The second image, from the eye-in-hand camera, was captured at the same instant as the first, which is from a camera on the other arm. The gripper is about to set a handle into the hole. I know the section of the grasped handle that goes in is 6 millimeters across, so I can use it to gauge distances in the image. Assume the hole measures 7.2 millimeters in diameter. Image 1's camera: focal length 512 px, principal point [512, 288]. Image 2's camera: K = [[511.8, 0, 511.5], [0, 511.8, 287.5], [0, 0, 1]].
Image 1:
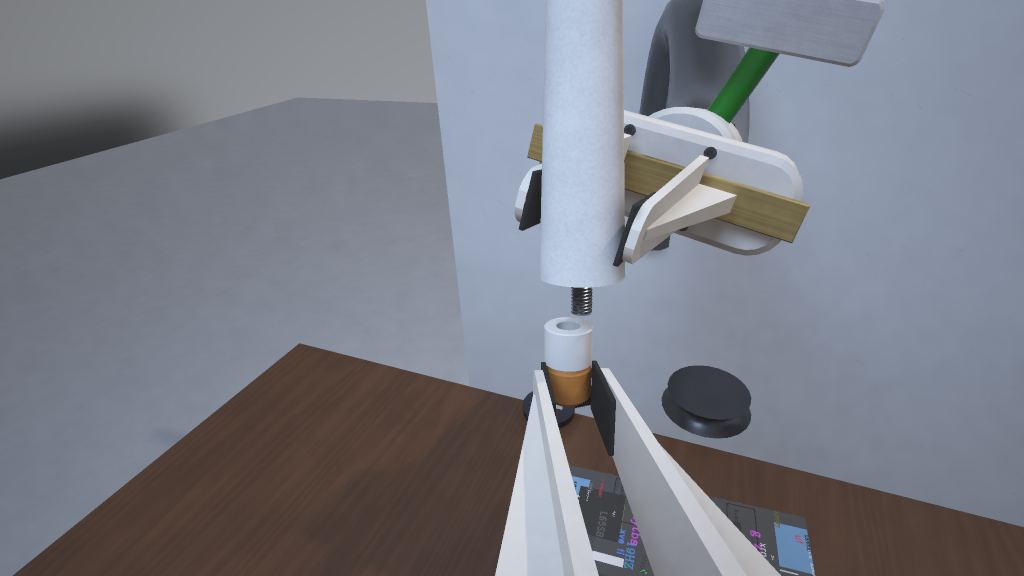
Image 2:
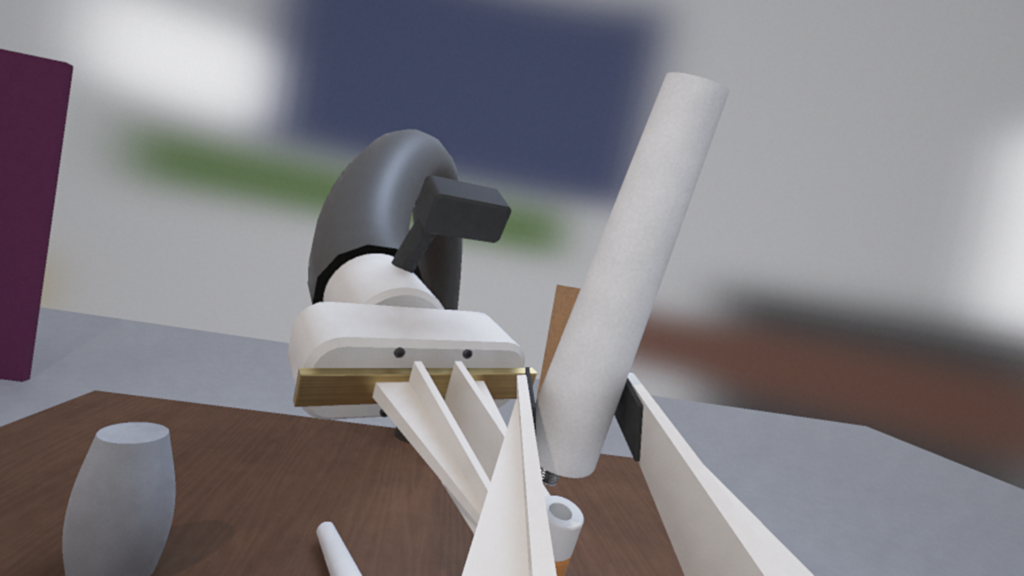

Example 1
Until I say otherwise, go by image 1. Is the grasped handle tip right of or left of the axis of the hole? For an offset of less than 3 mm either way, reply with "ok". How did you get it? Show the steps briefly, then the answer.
Leading end at [581, 312], hole at [568, 325]
Gap along the axis ≈ 6.3 mm
Pushed straight in, it lands at [581, 333]
Its miss has a component of 12.8 px right
Scale that way ≈ 3.5 px/mm
Offset = 12.8 / 3.5 = 3.7 mm
Answer: right

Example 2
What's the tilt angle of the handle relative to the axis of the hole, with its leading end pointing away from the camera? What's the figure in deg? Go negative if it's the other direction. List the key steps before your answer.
If it were straight, the handle would be seen about 70° from end-on
It's seen about 72° from end-on
Its back end leans 72 - 70 = 2° farther from the camera, so its leading end points closer to the camera
Answer: -2

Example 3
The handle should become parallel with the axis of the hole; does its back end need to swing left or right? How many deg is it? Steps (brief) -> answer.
Leading end at [581, 312]
50 mm back along its center line: [582, 124]
If it were straight, that would be at [586, 124]
The difference has a component of 3.4 px left
At about 4.03 px/mm, that's 3.4 / 4.03 = 0.8 mm
Its back end leans asin(0.8 / 50) = 1° that way, so its leading end points right
Answer: 1° right

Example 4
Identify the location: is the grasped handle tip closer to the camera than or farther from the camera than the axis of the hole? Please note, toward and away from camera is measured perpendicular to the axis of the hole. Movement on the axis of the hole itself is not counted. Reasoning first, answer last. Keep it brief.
Image 1: leading end at [581, 312], hole at [568, 325]
Image 2: leading end at [547, 479], hole at [560, 511]
Let g be the gap along the axis, d the offset away from image 1's camera, and s the offset to the right in image 1
s ≈ 3.7 mm
In image 1 it looks 3.5 mm out along the axis: 0.93 g + 0.37 d = 3.5
In image 2 it looks 6.7 mm out along the axis: 0.82 g - 0.45 d - 0.35 s = 6.7
Solving: g = 6.3 mm, d = -6.3 mm
Answer: closer
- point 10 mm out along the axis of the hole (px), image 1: [569, 293]
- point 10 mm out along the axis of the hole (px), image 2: [570, 482]
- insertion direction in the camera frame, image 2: [-0.26, 0.93, 0.24]
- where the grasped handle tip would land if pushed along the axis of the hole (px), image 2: [541, 497]
